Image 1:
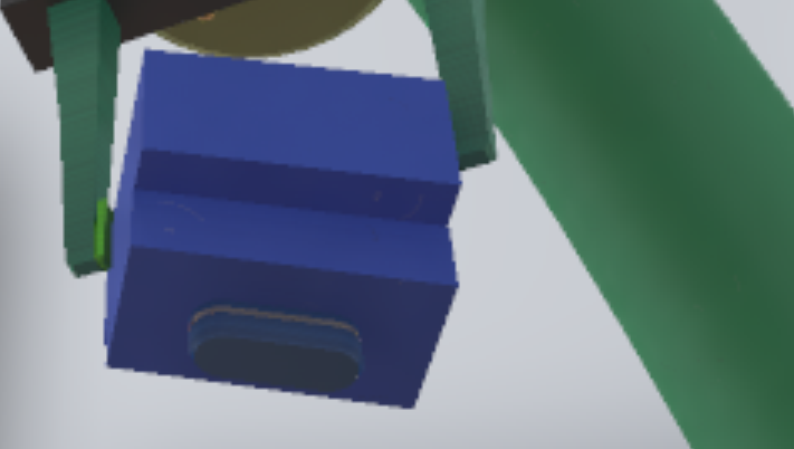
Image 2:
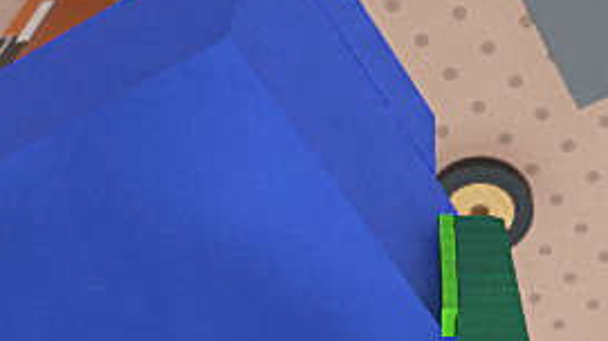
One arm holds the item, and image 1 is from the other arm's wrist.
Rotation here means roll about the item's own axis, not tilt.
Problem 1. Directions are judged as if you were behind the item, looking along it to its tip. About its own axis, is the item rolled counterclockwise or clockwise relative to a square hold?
Counterclockwise
